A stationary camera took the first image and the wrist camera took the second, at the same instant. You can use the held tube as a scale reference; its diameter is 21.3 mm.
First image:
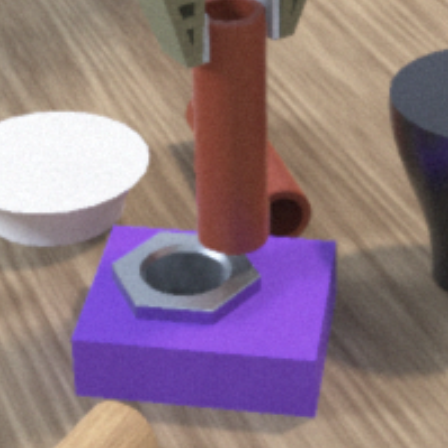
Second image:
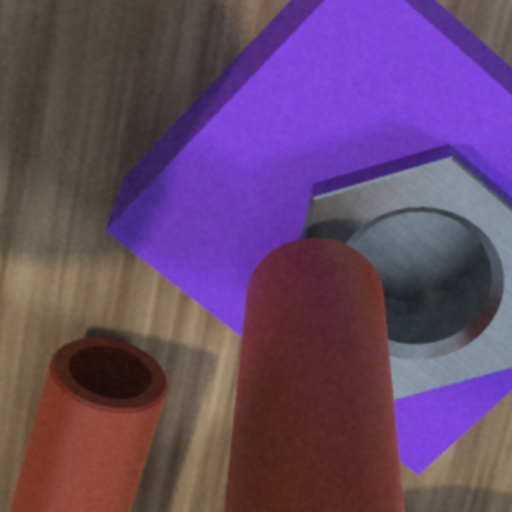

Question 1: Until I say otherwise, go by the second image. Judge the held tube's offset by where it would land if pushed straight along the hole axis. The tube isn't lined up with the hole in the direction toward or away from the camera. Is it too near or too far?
Too near

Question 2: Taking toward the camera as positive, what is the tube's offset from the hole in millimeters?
2.4 mm

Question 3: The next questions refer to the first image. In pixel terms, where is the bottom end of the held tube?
(233, 235)

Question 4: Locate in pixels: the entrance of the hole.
(185, 269)

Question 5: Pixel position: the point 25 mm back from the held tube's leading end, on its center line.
(231, 163)

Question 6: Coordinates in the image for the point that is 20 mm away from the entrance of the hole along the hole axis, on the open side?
(183, 212)

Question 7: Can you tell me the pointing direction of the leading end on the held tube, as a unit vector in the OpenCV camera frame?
[0.06, 0.89, 0.45]

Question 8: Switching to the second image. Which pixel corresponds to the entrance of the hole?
(418, 284)

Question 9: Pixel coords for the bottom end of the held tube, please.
(314, 299)

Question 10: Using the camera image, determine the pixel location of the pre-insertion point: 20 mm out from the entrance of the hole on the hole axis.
(429, 355)

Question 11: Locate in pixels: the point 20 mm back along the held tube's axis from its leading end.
(314, 374)

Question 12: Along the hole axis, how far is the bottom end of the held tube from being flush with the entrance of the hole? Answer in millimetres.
6.4 mm

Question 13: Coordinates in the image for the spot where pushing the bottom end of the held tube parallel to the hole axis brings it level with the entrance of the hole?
(314, 278)

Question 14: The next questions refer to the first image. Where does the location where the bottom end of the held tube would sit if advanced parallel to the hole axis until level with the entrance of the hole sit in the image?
(233, 253)
